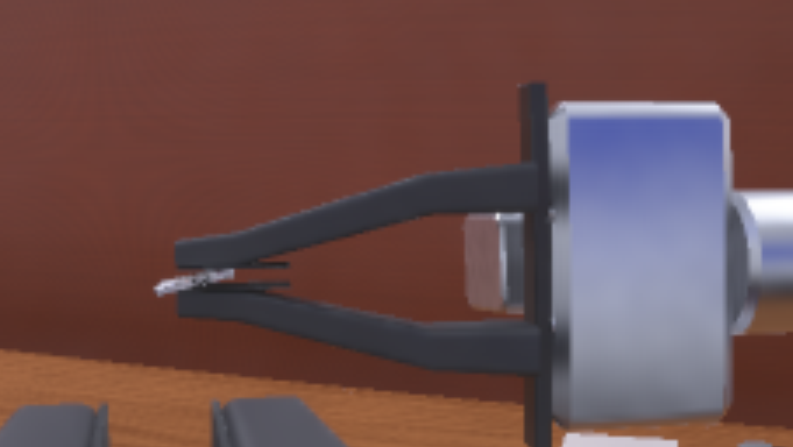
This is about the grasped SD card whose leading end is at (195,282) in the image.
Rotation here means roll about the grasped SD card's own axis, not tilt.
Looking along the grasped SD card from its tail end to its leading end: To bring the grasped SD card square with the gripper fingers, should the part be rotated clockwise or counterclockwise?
counterclockwise
